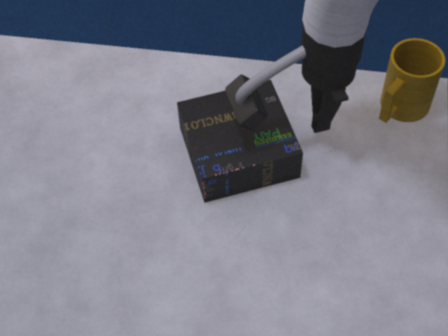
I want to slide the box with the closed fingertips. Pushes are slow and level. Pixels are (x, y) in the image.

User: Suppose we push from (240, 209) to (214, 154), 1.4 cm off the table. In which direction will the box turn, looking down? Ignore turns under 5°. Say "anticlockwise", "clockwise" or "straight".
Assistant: clockwise
